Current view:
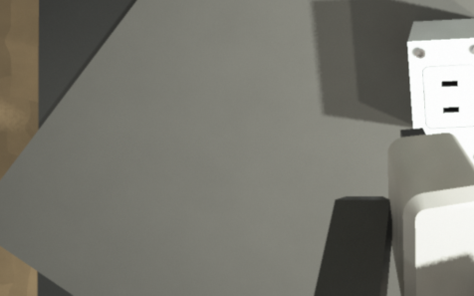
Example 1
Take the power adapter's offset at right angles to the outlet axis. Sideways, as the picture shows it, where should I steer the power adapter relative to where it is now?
Further right
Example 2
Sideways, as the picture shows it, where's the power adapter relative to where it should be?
Too far left
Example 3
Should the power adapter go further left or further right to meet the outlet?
right
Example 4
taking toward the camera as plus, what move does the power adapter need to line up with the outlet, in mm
-15 mm
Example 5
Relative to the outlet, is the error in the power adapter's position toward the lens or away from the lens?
Toward the lens
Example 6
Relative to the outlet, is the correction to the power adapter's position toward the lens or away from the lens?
Away from the lens
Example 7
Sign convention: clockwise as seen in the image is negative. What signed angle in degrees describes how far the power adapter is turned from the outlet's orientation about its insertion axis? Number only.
-3
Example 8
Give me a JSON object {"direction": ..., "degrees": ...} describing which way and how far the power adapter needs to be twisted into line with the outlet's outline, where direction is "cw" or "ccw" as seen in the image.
{"direction": "ccw", "degrees": 3}
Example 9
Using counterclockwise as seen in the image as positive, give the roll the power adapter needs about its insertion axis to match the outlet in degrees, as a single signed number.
3
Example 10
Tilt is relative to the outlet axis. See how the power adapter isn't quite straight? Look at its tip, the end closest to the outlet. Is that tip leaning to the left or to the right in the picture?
Left
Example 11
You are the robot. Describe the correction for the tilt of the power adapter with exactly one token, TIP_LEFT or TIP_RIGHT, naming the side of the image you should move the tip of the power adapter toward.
TIP_RIGHT
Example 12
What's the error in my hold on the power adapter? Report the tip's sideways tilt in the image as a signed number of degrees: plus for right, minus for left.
-14°
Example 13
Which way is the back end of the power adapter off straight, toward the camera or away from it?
Toward the camera, by 3°.
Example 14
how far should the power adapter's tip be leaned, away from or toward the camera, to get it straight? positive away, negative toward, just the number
-3°
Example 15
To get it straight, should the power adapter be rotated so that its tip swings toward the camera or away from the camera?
Toward the camera
